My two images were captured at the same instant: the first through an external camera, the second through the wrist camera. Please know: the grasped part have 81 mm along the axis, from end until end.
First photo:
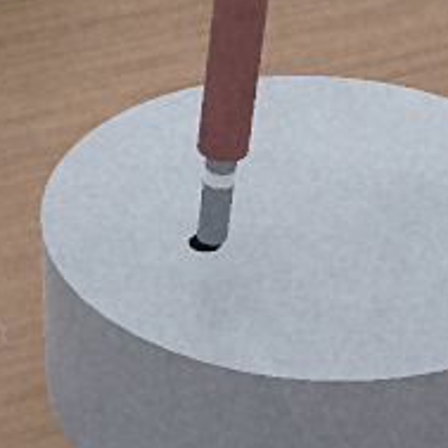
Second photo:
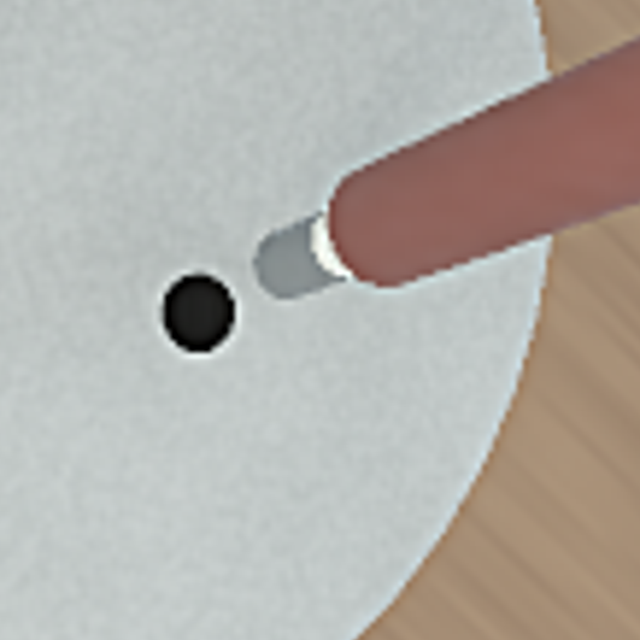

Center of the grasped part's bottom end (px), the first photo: (212,236)
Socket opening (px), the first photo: (205,242)
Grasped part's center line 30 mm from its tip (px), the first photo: (236,38)
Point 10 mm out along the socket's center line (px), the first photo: (206,180)
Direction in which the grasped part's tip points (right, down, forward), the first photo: [-0.08, 0.80, 0.59]
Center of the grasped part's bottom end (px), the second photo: (285,265)
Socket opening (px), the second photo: (198,313)
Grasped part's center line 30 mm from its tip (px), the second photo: (526,167)
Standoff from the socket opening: 4.0 mm
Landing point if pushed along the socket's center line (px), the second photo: (259,270)
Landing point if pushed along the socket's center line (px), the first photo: (211,261)
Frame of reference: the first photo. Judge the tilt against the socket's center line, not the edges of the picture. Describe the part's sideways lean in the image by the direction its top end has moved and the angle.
Right, 4°
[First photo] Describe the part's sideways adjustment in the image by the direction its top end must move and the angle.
Left, 4°
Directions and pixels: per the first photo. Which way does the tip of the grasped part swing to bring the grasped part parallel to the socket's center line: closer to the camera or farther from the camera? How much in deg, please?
Closer, 1°
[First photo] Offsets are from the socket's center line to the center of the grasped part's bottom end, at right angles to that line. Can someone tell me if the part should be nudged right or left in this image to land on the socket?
It should be nudged left.
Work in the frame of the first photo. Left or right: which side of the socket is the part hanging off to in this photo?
right
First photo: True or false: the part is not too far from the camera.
True
